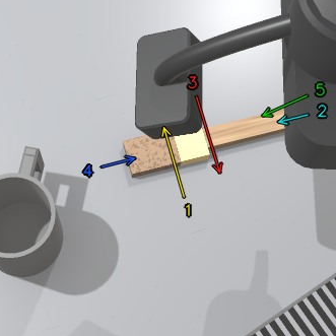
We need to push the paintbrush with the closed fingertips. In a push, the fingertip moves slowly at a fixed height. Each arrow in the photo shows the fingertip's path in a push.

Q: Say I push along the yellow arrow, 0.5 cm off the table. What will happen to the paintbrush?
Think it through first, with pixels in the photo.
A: The push goes from [184, 197] to [164, 127].
In the photo, it goes mostly up.
The center of mass is at [201, 141].
The push's line passes left of the center of mass.
Pushing up, left of the center of mass, turns it clockwise.
Answer: It slides, and turns clockwise by about 30° (seen from above).
